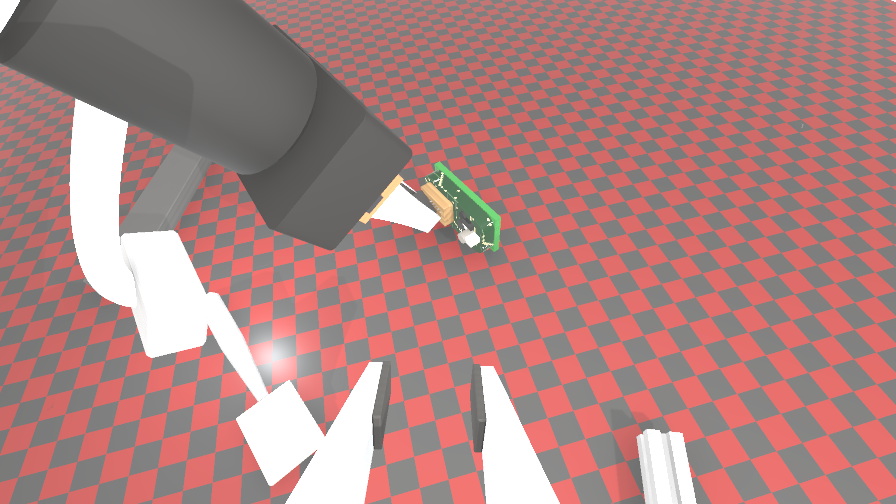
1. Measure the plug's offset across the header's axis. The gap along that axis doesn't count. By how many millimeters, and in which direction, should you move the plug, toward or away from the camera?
3.3 mm toward the camera

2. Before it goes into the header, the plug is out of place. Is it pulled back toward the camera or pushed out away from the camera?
Pushed out

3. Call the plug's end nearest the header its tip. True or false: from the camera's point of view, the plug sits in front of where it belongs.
False

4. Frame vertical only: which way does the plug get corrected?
Toward the bottom

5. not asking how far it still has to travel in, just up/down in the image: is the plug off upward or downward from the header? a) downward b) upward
b

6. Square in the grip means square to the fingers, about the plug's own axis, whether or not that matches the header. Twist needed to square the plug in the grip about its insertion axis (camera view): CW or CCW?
CCW

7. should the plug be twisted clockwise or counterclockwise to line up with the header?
counterclockwise

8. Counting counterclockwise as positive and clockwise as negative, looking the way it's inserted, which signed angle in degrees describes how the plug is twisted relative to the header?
-26°

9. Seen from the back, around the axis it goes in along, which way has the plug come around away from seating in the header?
Clockwise

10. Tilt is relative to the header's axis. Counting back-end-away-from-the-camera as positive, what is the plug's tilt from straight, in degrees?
-4 degrees
